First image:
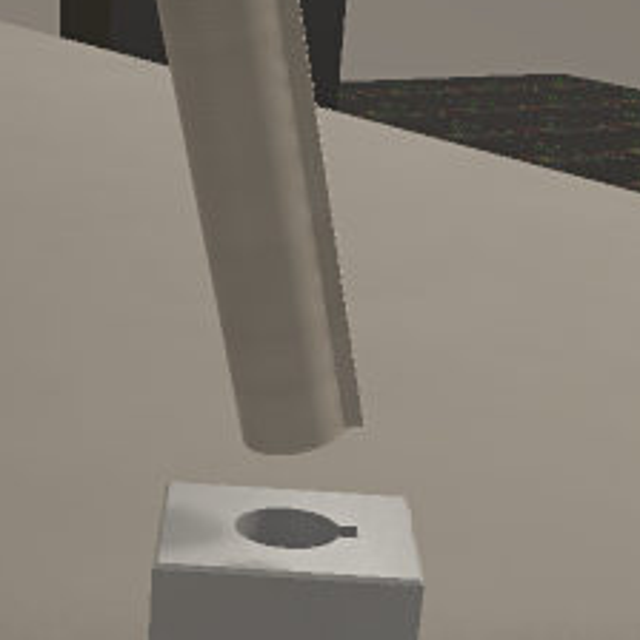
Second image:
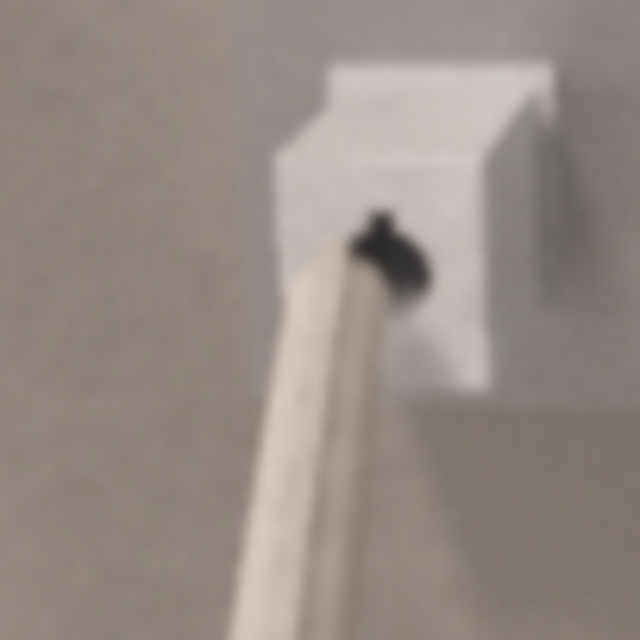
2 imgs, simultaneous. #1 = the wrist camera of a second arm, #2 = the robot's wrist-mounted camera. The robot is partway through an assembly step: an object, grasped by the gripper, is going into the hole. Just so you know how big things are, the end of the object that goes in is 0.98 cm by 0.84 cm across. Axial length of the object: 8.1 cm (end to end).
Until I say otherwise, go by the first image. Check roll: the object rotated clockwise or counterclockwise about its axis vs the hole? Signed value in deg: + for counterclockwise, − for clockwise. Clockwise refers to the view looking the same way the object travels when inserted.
0

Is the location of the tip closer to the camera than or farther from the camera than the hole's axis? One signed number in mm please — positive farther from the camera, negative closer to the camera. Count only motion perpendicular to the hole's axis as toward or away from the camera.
2.1

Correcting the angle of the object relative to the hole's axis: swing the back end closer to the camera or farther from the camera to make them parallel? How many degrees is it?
Farther, 8°

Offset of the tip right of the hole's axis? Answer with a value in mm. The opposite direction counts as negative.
-0.1

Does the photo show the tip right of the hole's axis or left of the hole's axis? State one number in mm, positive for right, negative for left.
-0.1
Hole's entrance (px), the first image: (287, 527)
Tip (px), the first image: (294, 430)
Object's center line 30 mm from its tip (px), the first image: (228, 56)
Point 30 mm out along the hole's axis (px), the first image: (318, 151)
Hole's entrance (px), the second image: (383, 275)
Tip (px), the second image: (339, 301)
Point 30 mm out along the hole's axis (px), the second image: (301, 388)
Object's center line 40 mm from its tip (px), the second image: (300, 595)
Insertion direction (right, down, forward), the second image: [0.04, -0.28, 0.96]
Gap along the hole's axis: 7.6 mm
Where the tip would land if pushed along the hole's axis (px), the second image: (359, 275)
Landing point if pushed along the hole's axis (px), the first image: (287, 517)

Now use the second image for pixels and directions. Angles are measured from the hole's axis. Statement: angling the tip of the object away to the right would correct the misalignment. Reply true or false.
true

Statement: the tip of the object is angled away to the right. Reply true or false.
false
